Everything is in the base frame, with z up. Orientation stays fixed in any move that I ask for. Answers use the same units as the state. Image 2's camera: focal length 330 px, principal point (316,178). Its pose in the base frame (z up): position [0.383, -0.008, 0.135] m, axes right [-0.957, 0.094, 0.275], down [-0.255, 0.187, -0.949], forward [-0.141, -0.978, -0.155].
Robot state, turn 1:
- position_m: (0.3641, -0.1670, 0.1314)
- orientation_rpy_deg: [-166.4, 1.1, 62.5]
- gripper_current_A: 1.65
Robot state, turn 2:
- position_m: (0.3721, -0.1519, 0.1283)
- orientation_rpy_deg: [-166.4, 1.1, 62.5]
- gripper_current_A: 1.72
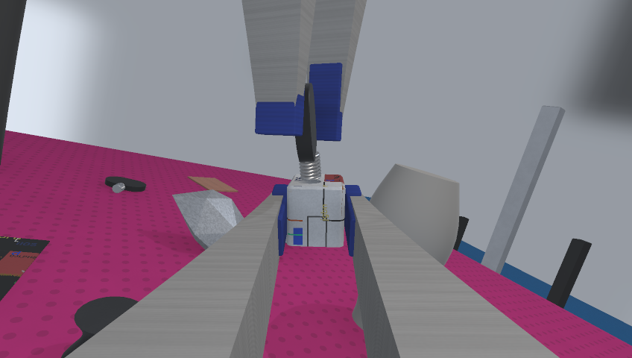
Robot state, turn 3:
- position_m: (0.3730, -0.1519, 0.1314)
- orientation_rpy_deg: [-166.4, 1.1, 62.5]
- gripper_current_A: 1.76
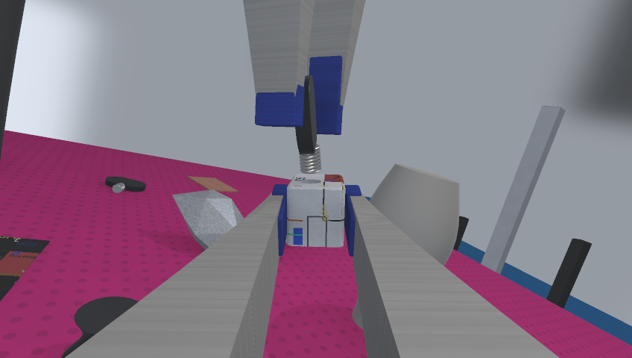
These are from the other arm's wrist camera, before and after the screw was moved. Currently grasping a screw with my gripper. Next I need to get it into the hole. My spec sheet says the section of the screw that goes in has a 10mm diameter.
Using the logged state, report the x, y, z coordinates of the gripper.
(0.3730, -0.1519, 0.1314)
